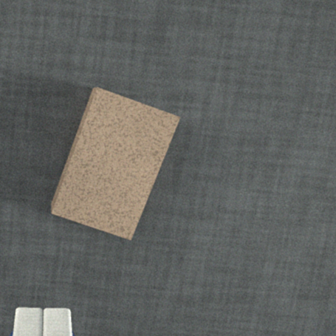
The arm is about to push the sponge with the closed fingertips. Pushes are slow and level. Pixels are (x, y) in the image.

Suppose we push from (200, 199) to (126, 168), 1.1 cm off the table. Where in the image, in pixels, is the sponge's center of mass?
(111, 163)

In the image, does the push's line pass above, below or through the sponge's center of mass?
Through it

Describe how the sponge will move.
It slides along with almost no turn.
